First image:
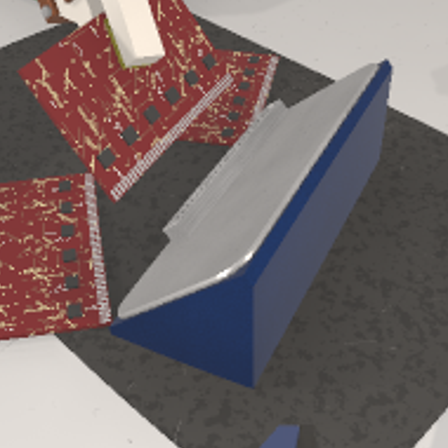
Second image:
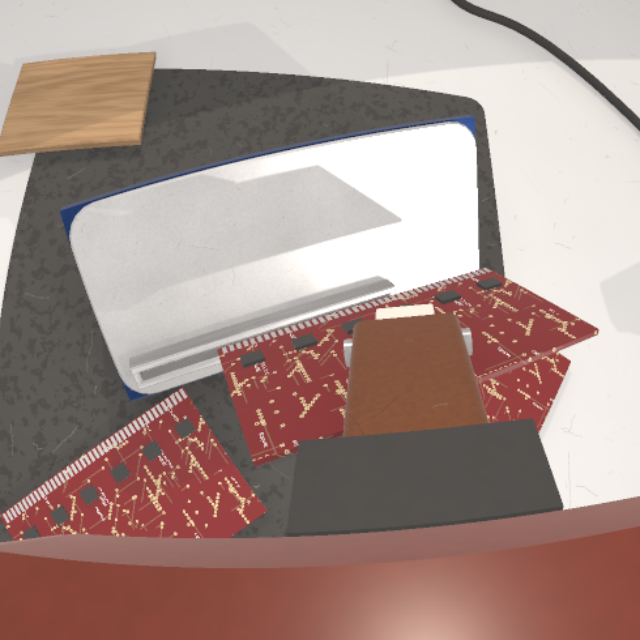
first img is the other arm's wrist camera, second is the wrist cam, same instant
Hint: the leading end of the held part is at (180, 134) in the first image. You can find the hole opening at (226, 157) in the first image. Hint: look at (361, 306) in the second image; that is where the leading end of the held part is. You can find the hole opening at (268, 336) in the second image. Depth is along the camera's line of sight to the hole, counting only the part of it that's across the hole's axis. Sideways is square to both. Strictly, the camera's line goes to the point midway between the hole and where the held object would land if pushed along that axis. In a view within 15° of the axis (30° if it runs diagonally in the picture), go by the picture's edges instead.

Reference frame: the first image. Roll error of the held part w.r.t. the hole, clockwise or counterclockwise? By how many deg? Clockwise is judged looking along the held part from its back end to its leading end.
0 degrees
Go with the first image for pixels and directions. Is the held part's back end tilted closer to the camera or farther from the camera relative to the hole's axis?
Closer
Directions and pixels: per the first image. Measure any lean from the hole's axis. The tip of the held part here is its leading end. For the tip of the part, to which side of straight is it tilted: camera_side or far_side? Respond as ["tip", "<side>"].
["tip", "far_side"]
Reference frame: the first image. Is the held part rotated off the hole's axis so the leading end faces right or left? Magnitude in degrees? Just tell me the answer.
Left, 3 degrees
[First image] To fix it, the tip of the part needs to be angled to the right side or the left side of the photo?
It needs to be angled to the right side.
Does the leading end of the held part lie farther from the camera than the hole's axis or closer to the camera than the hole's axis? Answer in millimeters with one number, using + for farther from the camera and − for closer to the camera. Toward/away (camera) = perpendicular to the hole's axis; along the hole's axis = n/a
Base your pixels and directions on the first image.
-27.7
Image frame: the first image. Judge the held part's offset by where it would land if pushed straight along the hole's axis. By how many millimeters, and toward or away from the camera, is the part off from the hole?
27.7 mm toward the camera.
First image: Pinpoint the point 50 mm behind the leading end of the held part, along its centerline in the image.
(99, 17)
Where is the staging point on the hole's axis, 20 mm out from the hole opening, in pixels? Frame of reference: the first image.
(195, 117)
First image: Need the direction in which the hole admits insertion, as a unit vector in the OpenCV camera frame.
[0.57, 0.77, 0.29]
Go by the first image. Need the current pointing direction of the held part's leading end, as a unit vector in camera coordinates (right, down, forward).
[0.51, 0.79, 0.33]
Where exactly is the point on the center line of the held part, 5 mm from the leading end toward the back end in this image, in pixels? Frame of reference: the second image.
(367, 312)
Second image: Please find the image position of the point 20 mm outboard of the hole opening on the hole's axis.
(283, 368)
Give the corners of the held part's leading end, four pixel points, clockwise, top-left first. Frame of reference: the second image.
(223, 346), (480, 268), (481, 273), (225, 351)
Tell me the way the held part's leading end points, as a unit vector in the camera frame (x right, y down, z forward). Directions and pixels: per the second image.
[-0.47, -0.38, 0.80]
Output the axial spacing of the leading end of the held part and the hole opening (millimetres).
21.9 mm
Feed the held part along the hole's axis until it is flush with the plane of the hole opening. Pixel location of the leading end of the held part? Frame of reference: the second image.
(336, 278)
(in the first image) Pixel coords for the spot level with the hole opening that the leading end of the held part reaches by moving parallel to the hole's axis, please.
(218, 181)
